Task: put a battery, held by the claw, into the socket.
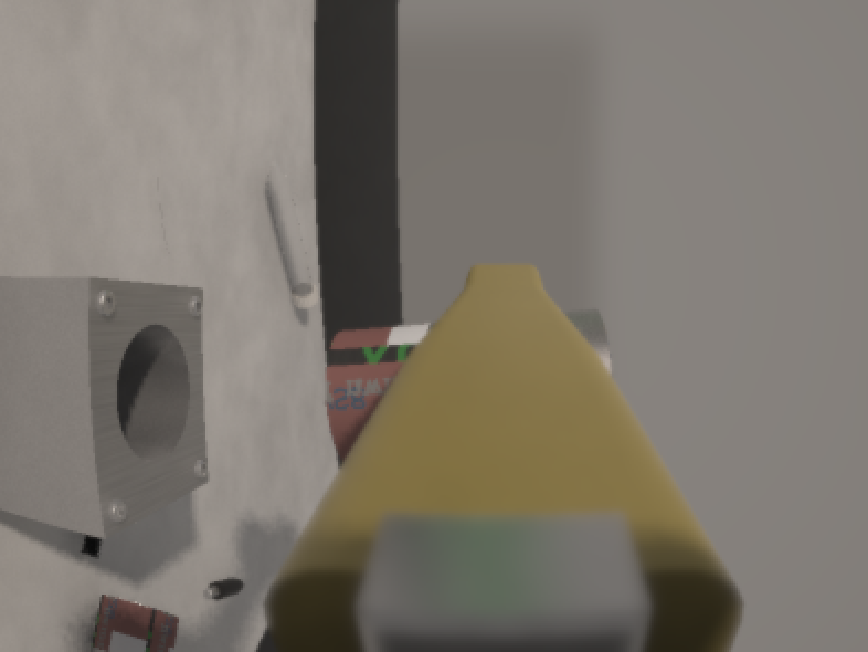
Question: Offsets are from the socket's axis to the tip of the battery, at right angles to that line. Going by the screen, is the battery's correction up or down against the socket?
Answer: The correction is down on the screen.

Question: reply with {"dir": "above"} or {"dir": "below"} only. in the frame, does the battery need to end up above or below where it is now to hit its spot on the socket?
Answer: {"dir": "below"}

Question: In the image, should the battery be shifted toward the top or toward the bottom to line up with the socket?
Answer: Toward the bottom

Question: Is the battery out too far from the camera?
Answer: Yes

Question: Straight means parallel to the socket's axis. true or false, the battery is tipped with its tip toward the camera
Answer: false

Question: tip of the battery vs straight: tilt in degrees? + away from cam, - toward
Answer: +2°

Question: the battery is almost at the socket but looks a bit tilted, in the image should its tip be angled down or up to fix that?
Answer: its tip should be angled up.

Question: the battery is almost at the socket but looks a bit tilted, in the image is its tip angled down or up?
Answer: its tip is angled down.

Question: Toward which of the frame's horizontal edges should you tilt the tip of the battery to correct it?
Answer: Toward the top edge
